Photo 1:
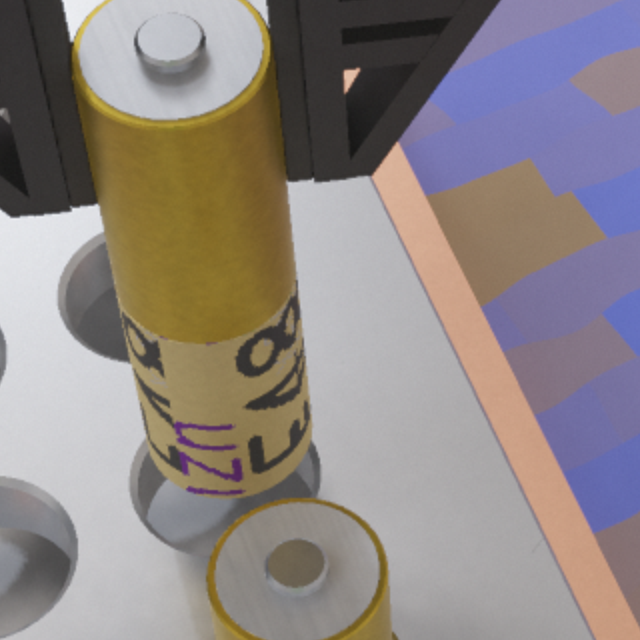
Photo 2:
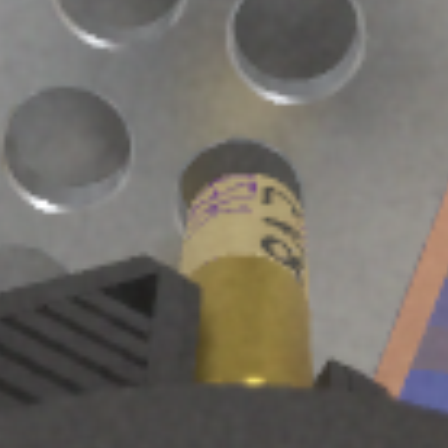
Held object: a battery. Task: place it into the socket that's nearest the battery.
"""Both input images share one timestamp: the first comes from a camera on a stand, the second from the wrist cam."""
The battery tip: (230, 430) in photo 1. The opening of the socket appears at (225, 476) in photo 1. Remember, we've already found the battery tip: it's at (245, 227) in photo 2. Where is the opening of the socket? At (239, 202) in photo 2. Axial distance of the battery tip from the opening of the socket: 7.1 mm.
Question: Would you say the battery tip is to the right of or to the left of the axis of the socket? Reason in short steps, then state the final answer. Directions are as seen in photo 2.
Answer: Tip at (245, 227), socket at (239, 202)
Gap along the axis ≈ 7.1 mm
Pushed straight in, it lands at (246, 205)
Its miss has a component of 7.0 px right
Scale that way ≈ 8.03 px/mm
Offset = 7.0 / 8.03 = 0.9 mm
Final answer: right
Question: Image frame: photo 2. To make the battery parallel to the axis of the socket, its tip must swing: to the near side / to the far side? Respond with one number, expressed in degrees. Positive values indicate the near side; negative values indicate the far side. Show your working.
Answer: If it were straight, the battery would be seen about 22° from end-on
It's seen about 23° from end-on
Its tail end leans 23 - 22 = 1° to the far side, so its tip points to the near side
Final answer: -1
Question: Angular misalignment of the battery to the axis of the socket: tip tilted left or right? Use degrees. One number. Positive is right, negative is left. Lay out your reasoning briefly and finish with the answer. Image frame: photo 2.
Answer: Tip at (245, 227)
30 mm back along its center line: (240, 345)
If it were straight, that would be at (244, 342)
The difference has a component of 3.7 px left
At about 9.97 px/mm, that's 3.7 / 9.97 = 0.4 mm
Its tail end leans asin(0.4 / 30) = 1° that way, so its tip points right
Final answer: 1
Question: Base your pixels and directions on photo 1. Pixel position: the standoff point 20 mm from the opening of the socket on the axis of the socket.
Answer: (205, 346)
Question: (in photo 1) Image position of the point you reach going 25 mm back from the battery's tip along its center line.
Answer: (203, 259)
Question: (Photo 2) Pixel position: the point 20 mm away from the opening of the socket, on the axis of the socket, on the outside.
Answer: (237, 268)
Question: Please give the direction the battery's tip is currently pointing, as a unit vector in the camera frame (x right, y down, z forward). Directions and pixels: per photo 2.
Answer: [0.00, -0.28, 0.96]
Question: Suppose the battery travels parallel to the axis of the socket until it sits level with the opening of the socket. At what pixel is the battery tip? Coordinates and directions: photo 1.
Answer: (236, 474)
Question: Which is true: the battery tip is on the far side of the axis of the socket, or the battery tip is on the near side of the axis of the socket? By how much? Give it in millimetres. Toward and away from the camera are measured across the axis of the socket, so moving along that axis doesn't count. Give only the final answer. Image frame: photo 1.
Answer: 0.0 mm
